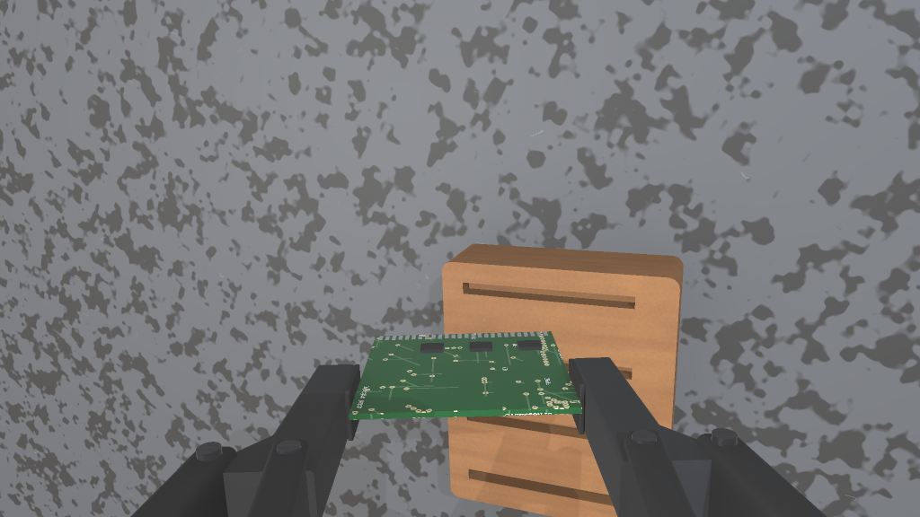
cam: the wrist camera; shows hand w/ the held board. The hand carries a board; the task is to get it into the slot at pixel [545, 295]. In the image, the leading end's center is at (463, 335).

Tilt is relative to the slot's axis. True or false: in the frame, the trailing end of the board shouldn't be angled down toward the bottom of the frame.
False
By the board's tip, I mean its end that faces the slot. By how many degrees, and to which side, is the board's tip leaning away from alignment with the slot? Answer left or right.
21 degrees, left
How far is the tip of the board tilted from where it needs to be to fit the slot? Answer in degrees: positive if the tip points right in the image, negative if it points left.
-21°
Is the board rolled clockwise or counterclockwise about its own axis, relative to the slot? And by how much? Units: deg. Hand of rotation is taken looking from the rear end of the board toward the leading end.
0°
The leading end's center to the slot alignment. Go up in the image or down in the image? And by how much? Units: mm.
Up, 8.9 mm
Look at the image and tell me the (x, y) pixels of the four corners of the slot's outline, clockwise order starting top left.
(462, 282), (635, 296), (634, 309), (463, 293)
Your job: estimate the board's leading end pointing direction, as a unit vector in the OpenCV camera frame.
[0.00, -0.23, 0.97]
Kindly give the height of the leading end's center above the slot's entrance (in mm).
20.7 mm
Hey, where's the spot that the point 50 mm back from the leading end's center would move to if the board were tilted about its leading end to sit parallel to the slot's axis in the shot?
(391, 413)
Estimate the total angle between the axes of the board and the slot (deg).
21°
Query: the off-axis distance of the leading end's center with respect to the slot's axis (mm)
22.2 mm
